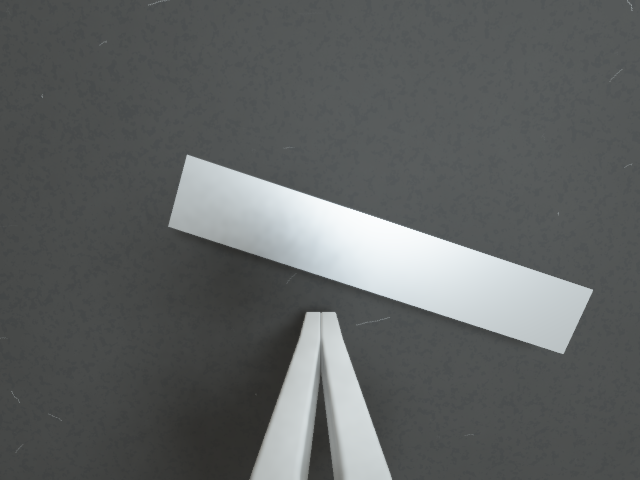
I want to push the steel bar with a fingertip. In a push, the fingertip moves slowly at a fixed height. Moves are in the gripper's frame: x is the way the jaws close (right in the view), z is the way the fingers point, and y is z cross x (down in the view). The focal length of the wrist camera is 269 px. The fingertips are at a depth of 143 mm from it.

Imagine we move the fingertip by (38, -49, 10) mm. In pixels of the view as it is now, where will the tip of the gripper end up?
(396, 236)

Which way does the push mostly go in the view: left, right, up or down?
up

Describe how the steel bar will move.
It slides along with almost no turn.
